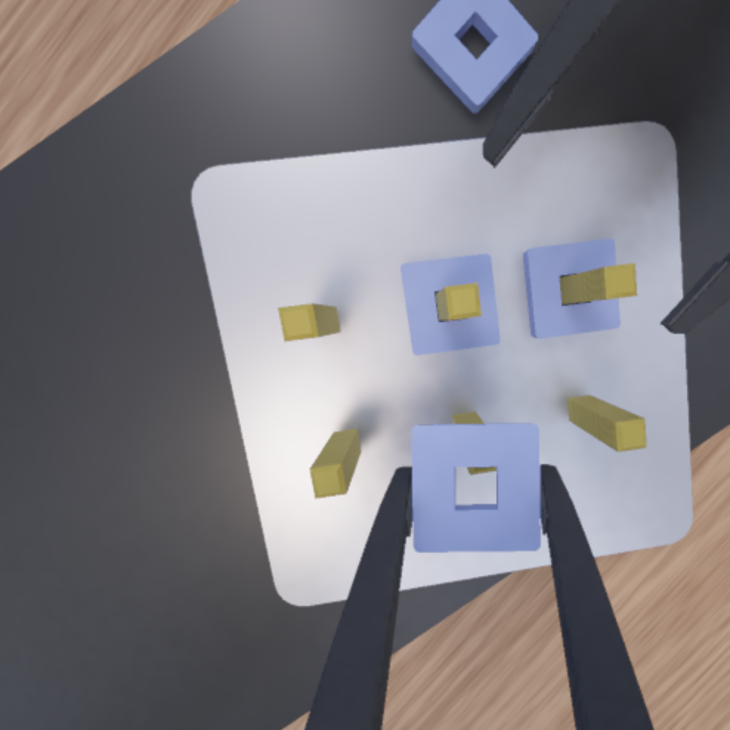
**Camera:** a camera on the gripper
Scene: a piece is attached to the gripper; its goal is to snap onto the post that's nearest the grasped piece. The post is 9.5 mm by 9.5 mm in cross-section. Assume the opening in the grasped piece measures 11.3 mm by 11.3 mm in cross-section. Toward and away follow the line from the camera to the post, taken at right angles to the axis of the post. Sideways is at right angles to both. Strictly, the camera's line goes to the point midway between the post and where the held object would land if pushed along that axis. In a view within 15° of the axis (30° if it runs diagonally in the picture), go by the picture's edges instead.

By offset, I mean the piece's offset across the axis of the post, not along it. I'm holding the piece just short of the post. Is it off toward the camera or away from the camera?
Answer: It's off away from the camera.

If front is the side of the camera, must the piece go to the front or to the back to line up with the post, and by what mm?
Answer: To the front, 1.3 mm.

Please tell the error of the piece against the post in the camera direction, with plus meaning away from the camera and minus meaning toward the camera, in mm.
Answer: +1.3 mm

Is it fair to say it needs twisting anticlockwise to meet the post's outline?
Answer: Yes

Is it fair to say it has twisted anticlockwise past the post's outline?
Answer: No

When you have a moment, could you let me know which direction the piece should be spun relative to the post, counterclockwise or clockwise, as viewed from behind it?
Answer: Counterclockwise

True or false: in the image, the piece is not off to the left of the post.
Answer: False

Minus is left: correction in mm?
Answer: 5.0 mm

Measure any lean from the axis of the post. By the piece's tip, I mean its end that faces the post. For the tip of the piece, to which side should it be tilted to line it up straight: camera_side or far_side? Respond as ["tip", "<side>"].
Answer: ["tip", "camera_side"]

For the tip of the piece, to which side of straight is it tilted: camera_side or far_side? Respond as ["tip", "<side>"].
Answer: ["tip", "far_side"]

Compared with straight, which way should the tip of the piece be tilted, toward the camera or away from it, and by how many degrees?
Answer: Toward the camera, 11.9°
